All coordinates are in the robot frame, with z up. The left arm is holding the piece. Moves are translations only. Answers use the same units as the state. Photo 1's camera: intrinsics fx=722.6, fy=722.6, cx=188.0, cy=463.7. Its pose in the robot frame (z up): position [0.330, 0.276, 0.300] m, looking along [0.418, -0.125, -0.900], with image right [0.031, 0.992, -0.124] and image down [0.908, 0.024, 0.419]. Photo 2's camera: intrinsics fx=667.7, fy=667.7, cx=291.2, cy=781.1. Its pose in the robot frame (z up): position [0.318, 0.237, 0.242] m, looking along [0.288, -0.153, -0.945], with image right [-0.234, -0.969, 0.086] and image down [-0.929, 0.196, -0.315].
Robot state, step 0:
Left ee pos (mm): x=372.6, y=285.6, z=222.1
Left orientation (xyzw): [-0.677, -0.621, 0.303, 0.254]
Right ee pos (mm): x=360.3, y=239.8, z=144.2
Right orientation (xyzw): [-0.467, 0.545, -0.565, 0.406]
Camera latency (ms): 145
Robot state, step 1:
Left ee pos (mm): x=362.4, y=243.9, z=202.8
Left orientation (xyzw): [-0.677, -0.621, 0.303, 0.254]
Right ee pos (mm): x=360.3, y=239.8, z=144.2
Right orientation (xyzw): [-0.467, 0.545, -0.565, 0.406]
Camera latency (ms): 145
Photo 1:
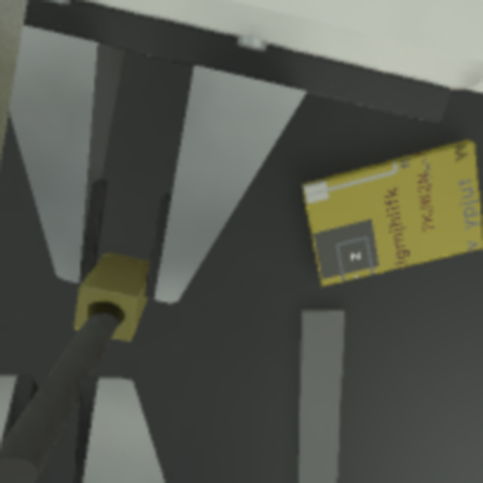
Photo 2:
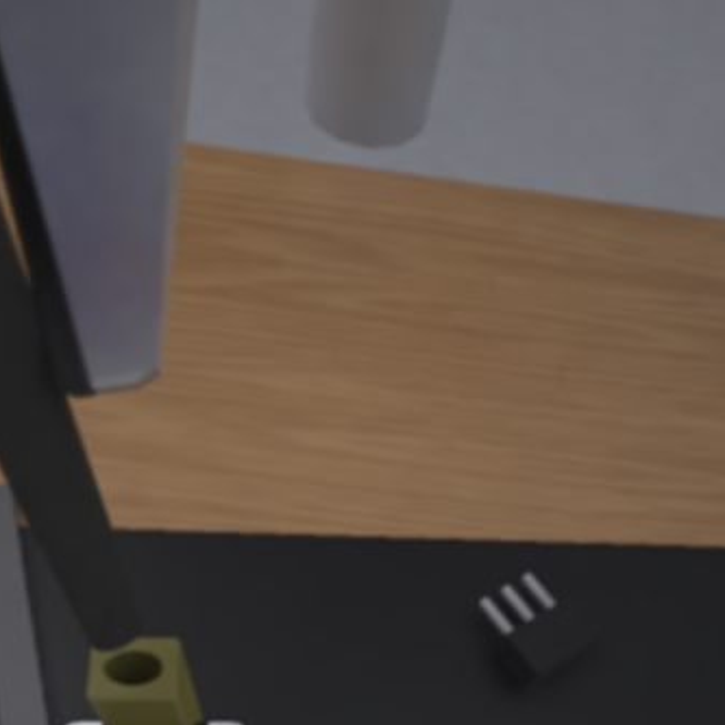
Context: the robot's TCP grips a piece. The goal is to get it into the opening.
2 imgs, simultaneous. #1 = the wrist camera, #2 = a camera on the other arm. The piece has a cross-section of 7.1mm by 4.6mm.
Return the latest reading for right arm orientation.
[-0.467, 0.545, -0.565, 0.406]
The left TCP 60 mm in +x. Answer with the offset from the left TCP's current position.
x=60.0, y=0.0, z=0.0
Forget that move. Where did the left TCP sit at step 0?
x=372.6, y=285.6, z=222.1
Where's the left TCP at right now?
x=362.4, y=243.9, z=202.8
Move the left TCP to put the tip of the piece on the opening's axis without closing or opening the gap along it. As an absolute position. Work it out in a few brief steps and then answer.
Now at x=362.4, y=243.9, z=202.8
Move by x=-0.1, y=0.0, z=0.0
x: 362.4 - 0.1 = 362.3
y: 243.9 + 0.0 = 243.9
z: 202.8 + 0.0 = 202.8
=> x=362.3, y=243.9, z=202.8
